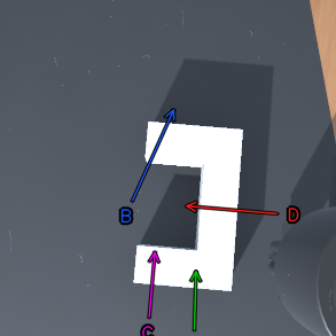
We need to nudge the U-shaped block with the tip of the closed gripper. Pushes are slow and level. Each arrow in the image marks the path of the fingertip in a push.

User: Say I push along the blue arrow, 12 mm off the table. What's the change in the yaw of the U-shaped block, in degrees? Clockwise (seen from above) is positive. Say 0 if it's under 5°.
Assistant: 33
